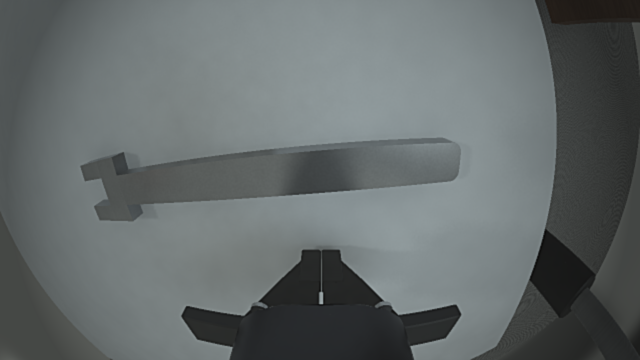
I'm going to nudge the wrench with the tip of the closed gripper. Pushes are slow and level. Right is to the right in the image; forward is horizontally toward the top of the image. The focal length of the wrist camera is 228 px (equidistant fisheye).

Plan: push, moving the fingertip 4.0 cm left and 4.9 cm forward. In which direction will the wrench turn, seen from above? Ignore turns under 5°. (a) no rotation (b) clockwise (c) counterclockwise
c

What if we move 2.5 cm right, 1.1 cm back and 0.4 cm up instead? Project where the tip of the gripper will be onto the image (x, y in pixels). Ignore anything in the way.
(369, 275)

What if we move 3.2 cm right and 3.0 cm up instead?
(400, 298)
